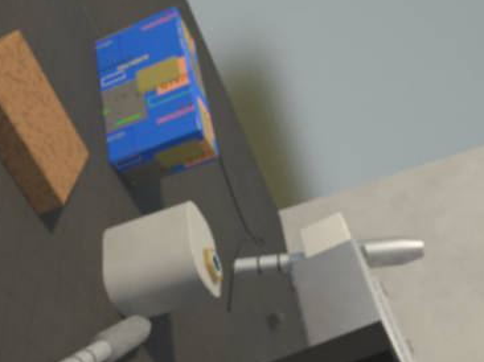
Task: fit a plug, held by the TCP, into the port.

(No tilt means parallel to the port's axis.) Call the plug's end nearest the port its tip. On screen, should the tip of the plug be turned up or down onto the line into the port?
down
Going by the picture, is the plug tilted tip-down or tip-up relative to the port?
tip-up
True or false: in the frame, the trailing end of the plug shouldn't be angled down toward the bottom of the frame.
True
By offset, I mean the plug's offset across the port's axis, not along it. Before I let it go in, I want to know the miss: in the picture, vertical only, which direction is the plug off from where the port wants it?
Down
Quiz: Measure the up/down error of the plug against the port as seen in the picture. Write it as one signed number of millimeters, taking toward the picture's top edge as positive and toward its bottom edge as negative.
-3.7 mm
